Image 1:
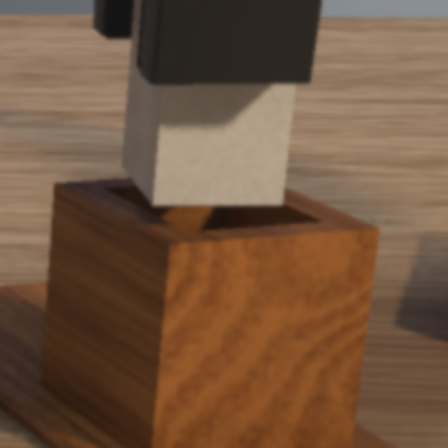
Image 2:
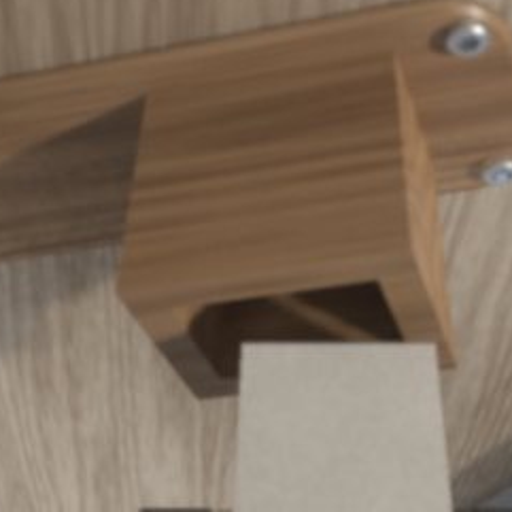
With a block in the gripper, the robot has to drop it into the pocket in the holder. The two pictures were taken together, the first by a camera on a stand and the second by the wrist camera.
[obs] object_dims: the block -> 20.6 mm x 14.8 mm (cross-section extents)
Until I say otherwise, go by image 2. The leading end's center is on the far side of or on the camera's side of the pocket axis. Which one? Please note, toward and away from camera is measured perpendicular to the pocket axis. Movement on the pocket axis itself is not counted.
Far side
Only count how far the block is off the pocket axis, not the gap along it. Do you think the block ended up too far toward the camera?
No
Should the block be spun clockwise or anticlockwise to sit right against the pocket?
anticlockwise
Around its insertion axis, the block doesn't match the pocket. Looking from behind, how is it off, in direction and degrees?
Clockwise by 15°
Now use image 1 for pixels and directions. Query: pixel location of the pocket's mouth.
(210, 204)
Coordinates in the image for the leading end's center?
(198, 186)
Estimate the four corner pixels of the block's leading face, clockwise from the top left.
(121, 167), (241, 166), (282, 206), (152, 206)
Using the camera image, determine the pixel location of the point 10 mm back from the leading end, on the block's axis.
(206, 101)
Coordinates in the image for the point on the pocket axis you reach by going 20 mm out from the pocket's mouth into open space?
(226, 36)
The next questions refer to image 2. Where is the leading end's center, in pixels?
(337, 374)
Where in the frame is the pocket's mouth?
(294, 332)
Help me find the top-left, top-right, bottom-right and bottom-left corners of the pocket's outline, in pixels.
(169, 308), (378, 279), (411, 355), (220, 379)
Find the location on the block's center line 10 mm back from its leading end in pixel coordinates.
(339, 472)
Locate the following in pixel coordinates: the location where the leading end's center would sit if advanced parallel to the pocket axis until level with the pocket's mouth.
(336, 344)
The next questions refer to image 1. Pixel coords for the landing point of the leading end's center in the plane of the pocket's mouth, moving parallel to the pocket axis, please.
(196, 214)
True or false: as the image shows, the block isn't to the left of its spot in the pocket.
False
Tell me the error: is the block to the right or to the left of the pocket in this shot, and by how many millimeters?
To the left, 1.5 millimeters
